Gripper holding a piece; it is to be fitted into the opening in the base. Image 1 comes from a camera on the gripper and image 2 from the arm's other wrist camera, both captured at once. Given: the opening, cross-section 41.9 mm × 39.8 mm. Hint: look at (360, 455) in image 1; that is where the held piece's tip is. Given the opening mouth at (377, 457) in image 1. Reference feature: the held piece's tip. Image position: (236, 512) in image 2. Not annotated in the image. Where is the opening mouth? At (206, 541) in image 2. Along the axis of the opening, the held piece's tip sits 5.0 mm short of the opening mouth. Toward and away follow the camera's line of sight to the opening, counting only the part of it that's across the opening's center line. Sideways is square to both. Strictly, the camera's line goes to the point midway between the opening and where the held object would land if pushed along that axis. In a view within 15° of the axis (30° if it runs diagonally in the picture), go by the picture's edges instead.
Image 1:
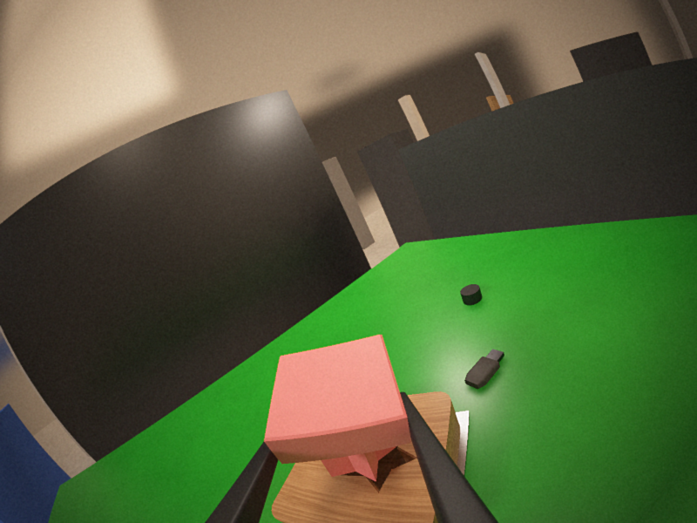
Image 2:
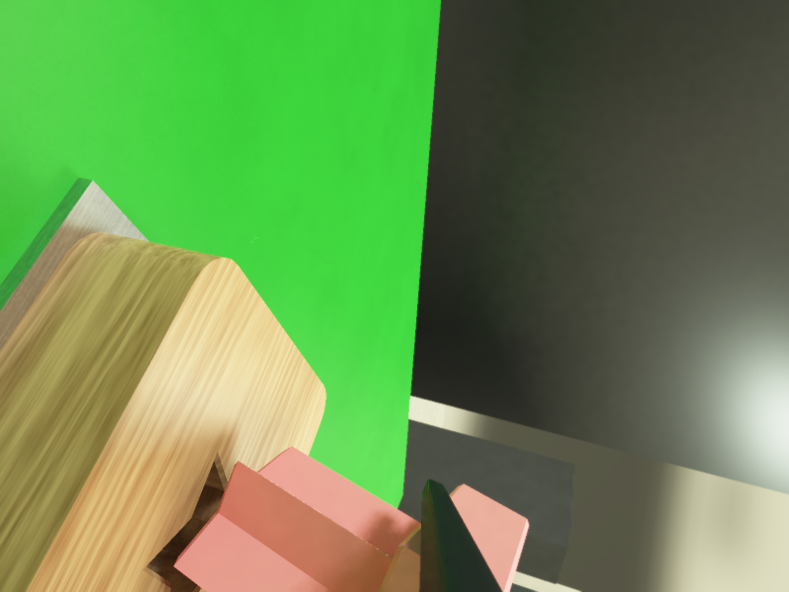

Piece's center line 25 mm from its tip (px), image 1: (350, 432)
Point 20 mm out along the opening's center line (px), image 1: (363, 439)
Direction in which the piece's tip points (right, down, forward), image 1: [0.23, 0.91, 0.34]
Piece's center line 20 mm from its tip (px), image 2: (300, 556)
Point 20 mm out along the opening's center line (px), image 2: (279, 568)
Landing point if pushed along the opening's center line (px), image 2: (219, 506)
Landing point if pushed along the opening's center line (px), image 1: (364, 459)

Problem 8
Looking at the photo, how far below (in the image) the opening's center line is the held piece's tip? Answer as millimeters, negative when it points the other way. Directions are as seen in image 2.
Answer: -8.2

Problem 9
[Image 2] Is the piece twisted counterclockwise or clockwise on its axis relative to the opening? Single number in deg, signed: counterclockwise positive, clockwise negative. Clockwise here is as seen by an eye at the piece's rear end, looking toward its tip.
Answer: 24

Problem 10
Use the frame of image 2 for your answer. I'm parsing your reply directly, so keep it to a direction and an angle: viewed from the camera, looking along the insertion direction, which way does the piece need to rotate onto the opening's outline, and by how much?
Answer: clockwise 24°

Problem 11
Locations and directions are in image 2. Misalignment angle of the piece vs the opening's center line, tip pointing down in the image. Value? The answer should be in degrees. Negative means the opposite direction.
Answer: -12

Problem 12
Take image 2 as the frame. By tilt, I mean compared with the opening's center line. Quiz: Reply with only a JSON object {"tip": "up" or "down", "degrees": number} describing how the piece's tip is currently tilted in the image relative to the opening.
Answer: {"tip": "up", "degrees": 12}
